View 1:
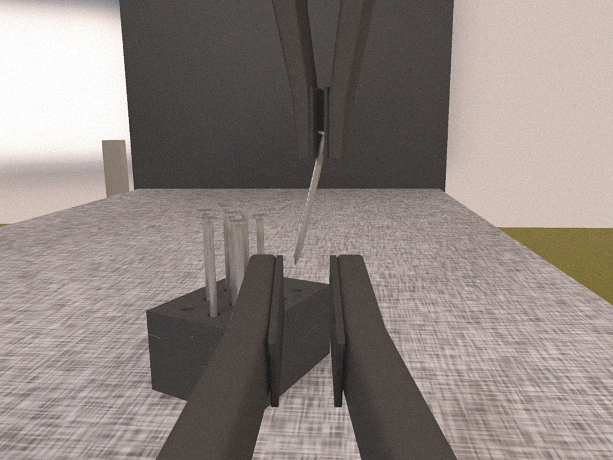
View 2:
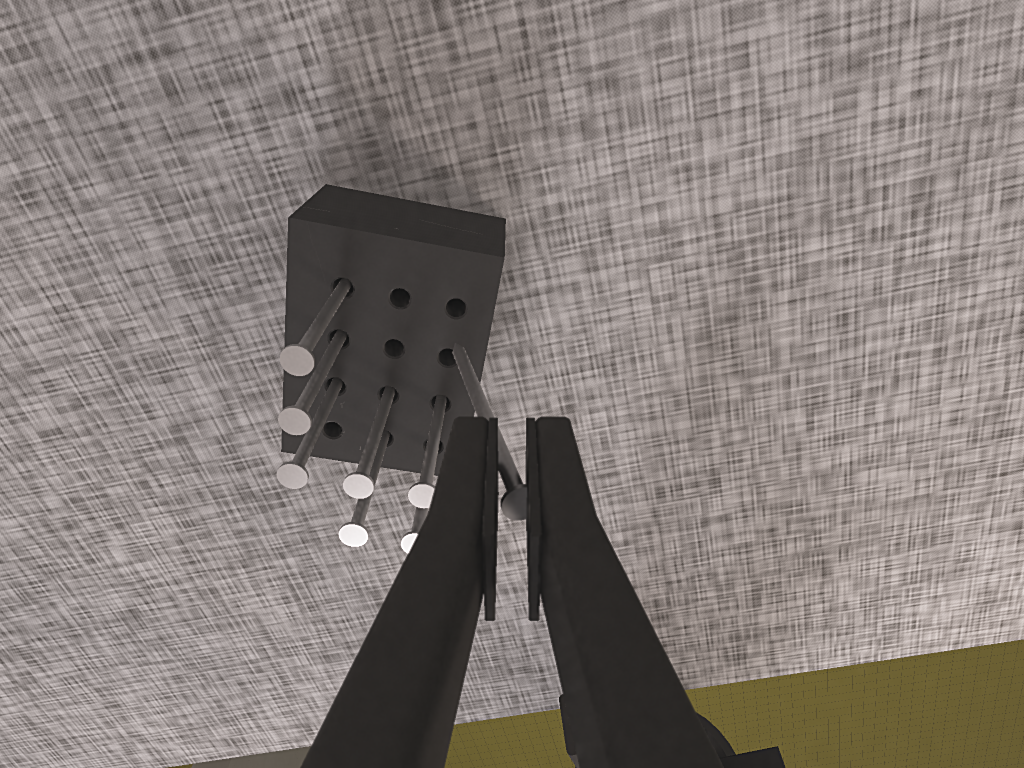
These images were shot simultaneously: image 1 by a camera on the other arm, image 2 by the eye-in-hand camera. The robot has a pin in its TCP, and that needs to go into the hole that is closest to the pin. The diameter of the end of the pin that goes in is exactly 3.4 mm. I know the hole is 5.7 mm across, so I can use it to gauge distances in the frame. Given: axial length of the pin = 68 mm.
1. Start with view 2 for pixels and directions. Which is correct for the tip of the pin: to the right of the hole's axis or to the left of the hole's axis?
right

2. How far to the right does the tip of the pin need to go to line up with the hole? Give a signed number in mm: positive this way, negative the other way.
-1.7

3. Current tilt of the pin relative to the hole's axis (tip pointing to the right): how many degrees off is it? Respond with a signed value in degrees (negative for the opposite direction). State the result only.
-14

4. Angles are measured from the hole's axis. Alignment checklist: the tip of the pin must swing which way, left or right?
right

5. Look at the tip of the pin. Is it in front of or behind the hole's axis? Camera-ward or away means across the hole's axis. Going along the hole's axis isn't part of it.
behind

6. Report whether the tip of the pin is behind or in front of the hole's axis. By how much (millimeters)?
behind, 3.8 mm

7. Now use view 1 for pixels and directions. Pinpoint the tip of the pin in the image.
(295, 264)

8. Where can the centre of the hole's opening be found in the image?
(296, 290)

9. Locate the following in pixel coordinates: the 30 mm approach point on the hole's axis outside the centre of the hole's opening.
(295, 234)

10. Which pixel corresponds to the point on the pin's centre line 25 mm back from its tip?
(306, 218)

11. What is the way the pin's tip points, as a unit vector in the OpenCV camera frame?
[-0.22, 0.94, 0.27]

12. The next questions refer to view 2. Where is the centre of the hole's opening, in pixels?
(455, 308)

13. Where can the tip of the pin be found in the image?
(455, 343)

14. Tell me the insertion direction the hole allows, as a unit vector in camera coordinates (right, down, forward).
[0.00, -0.48, 0.88]

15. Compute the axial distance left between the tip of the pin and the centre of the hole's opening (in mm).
14.8 mm

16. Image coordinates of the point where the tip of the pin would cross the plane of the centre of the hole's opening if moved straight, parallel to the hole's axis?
(459, 321)

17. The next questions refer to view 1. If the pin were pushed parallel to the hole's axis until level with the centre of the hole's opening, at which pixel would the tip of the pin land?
(295, 292)

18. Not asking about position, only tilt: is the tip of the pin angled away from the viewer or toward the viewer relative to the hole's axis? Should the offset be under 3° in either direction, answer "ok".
away

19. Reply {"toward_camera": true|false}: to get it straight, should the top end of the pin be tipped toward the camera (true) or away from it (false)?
{"toward_camera": false}
